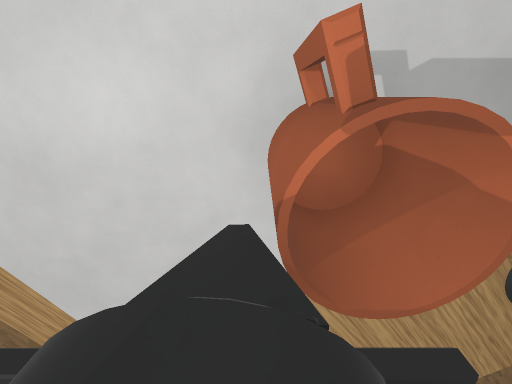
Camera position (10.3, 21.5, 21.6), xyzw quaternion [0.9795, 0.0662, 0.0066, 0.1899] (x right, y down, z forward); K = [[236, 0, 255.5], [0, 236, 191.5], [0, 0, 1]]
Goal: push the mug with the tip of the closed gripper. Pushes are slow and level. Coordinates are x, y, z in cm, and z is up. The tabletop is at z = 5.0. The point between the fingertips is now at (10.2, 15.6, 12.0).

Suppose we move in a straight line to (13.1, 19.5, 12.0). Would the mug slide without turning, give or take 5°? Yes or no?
No

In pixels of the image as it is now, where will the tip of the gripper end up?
(319, 157)
